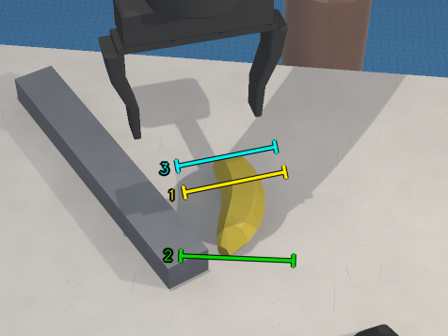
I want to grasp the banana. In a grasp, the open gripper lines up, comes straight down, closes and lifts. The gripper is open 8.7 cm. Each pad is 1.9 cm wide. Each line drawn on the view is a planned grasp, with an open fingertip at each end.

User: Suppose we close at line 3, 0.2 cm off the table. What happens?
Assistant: A finger catches its edge, and pushes it aside.
